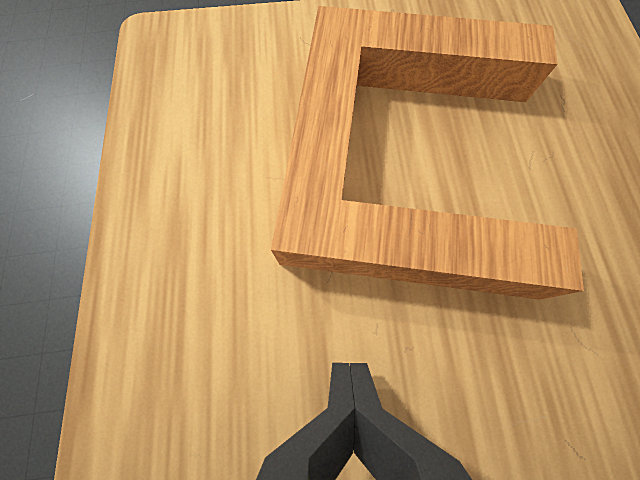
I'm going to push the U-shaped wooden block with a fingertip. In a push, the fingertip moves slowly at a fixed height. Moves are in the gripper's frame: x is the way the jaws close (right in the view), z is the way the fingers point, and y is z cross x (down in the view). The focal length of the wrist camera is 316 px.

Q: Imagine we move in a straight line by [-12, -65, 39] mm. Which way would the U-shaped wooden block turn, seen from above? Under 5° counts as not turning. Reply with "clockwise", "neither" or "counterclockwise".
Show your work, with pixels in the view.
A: The push goes from [349, 382] to [322, 212].
In the view, it goes mostly up.
The center of mass is at [395, 138]. Projected to the push's height, it's at [392, 146].
The push's line passes left of the center of mass.
Pushing up, left of the center of mass, turns it clockwise.
Answer: clockwise
